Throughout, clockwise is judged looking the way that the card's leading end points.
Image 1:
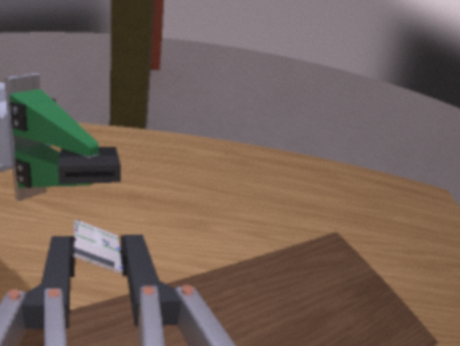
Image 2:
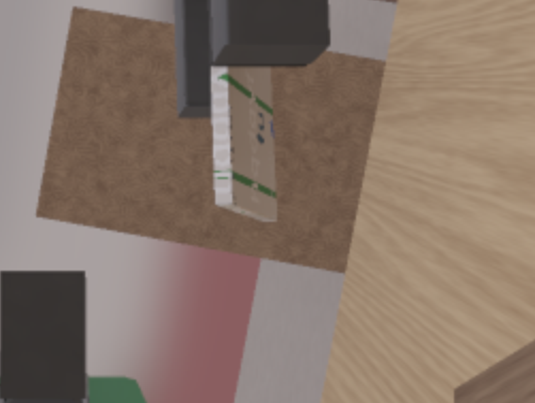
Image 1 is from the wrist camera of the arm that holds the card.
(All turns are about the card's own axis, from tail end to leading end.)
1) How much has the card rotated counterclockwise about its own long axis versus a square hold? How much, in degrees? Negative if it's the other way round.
-25
